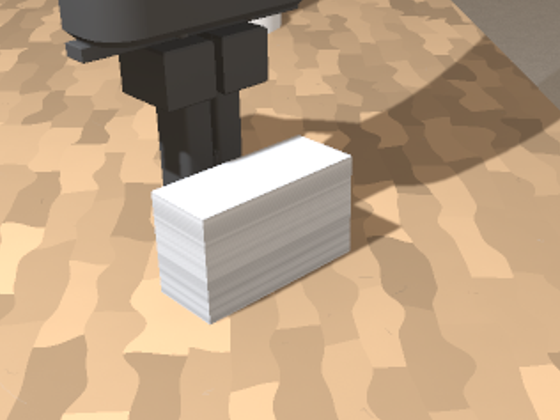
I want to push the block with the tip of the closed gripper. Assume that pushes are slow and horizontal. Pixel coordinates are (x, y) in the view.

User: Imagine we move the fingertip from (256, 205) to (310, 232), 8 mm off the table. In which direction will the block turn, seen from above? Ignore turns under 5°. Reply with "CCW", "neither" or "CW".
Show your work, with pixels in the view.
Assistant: In the view, it goes mostly right.
The center of mass is at (257, 223). Projected to the push's height, it's at (258, 254).
The push's line passes above the center of mass.
Pushing right, above the center of mass, turns it clockwise.
Answer: CW
